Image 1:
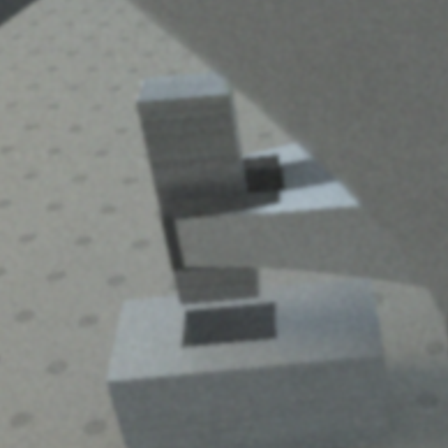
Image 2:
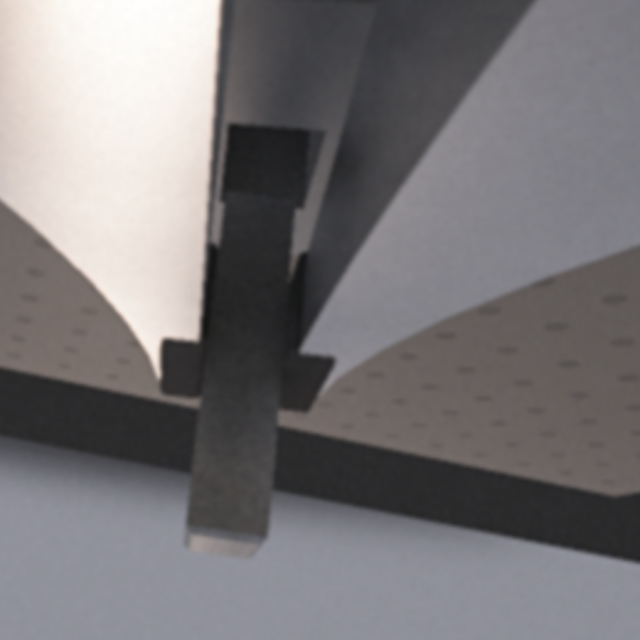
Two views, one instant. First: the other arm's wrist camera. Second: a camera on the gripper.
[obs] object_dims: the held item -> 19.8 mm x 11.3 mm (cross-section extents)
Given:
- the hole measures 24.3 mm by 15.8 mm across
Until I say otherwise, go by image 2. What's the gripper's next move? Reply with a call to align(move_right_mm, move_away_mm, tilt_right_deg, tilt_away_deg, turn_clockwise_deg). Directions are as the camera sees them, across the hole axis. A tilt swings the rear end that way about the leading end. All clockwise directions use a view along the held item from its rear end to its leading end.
align(1.4, -0.8, 0, 0, 0)
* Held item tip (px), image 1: x=221, y=290
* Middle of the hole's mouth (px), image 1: x=229, y=324
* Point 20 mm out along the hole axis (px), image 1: x=218, y=260
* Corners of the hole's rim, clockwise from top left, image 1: x=185, y=310, x=275, y=301, x=276, y=338, x=180, y=347
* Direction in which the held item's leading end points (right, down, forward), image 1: [0.05, 0.80, 0.60]
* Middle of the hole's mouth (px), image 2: x=268, y=169
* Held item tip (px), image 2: x=255, y=220
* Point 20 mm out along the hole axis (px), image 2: x=258, y=270
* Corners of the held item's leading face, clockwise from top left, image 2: x=231, y=189, x=289, y=195, x=276, y=248, x=224, y=242
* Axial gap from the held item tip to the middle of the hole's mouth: 10.0 mm
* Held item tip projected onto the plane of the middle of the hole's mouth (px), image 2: x=260, y=171
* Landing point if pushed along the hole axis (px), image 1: x=226, y=321
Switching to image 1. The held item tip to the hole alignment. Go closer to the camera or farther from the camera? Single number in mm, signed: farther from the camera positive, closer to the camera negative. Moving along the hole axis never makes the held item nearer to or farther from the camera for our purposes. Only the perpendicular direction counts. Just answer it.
-1.4
